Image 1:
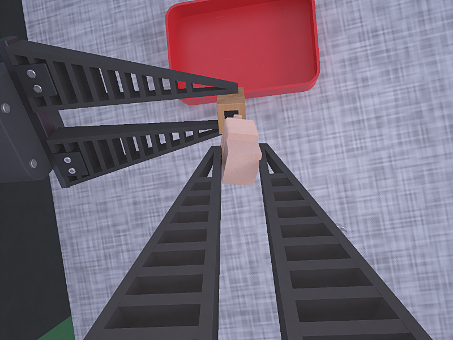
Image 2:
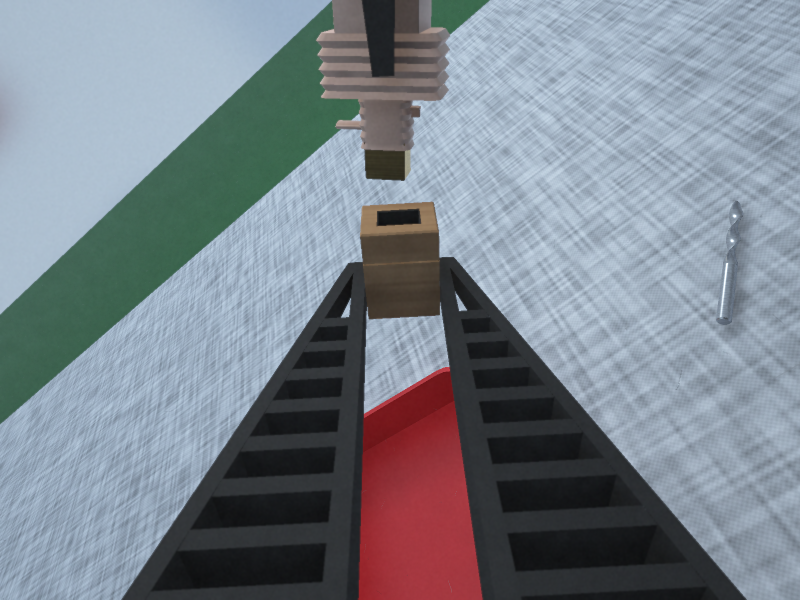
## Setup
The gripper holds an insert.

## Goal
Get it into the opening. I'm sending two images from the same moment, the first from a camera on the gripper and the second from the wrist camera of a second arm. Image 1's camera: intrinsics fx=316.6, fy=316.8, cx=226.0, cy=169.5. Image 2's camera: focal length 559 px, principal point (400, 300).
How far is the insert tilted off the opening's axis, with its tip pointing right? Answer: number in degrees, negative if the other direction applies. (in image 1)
-5.6

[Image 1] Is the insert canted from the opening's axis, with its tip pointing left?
yes

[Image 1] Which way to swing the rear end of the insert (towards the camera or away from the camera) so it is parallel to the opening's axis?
towards

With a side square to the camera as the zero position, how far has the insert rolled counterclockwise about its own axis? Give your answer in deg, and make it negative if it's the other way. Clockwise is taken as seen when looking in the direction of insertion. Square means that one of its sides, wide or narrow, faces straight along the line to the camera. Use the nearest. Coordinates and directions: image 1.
-21.3

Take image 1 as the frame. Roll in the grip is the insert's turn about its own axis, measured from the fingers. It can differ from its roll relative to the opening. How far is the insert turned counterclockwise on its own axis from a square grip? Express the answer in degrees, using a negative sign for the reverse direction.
-13.6

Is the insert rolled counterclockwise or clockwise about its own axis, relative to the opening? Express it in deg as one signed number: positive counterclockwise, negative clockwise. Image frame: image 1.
-13.5

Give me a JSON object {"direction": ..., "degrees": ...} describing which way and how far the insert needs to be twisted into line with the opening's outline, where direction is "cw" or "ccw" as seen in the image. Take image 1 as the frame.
{"direction": "ccw", "degrees": 13.5}

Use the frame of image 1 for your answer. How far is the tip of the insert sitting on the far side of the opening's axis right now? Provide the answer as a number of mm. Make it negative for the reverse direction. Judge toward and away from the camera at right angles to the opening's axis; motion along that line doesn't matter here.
-1.7

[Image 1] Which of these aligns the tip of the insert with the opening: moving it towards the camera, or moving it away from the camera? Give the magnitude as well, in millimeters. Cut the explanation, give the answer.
1.7 mm away

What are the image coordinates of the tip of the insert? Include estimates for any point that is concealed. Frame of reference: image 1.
(231, 124)

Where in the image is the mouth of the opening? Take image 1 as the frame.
(231, 119)

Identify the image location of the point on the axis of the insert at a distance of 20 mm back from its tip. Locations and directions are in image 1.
(236, 145)

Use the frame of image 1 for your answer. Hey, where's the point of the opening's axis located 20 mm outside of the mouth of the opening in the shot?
(232, 136)

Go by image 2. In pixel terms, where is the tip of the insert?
(388, 175)

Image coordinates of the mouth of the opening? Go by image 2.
(398, 217)

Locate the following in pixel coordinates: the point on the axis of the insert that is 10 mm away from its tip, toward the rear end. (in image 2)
(387, 129)

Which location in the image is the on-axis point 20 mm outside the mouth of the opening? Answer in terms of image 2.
(393, 132)

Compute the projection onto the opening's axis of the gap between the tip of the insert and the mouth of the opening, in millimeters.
10.4

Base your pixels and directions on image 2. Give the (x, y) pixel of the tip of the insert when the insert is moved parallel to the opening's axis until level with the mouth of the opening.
(391, 217)

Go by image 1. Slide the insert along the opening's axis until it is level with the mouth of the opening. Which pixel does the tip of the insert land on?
(231, 116)

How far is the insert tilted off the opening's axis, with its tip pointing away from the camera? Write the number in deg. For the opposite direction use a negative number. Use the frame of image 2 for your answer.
-5.5

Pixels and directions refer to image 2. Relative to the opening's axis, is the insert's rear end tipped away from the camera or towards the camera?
away
